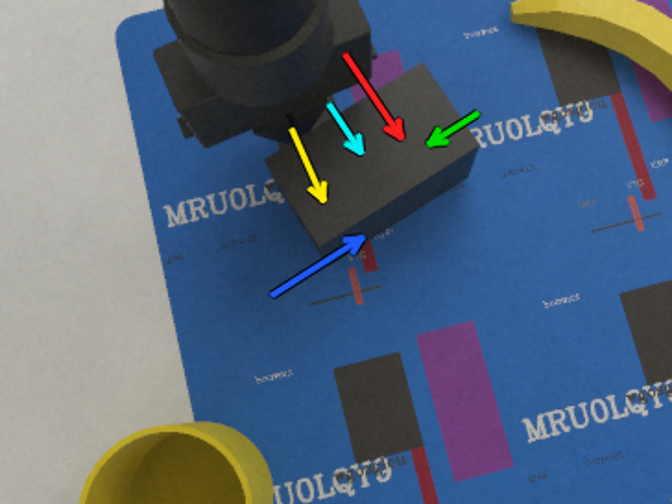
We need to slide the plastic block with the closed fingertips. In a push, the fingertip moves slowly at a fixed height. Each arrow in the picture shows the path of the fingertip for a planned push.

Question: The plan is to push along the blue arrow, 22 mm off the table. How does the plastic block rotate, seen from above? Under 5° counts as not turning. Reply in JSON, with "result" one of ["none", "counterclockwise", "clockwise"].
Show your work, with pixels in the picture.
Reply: The push goes from (272, 294) to (361, 238).
In the picture, it goes mostly right.
The center of mass is at (372, 169). Projected to the push's height, it's at (373, 175).
The push's line passes below the center of mass.
Pushing right, below the center of mass, turns it counterclockwise.
Answer: {"result": "counterclockwise"}
